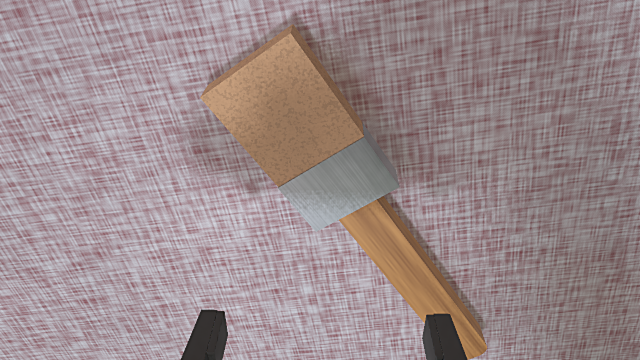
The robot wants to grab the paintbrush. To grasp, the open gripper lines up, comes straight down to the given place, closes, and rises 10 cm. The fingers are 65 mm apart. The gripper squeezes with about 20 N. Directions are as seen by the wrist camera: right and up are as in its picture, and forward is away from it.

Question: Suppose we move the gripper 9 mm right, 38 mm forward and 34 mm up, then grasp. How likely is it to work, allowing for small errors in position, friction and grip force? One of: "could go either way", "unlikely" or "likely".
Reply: could go either way
